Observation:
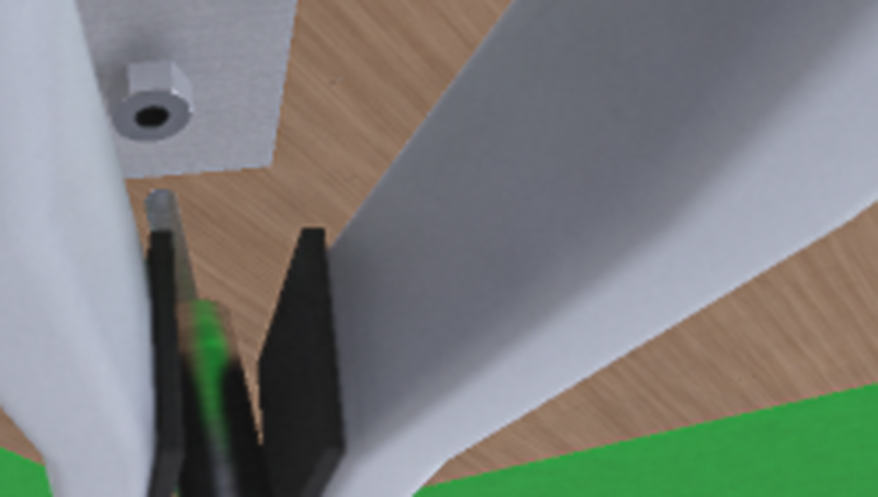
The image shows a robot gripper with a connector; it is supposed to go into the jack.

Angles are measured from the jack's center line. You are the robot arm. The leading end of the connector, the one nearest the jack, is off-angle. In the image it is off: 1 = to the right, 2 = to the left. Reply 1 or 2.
2
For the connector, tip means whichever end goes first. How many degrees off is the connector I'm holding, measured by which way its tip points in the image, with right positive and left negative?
-6°
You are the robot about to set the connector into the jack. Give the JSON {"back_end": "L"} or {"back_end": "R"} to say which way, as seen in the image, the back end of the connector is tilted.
{"back_end": "R"}
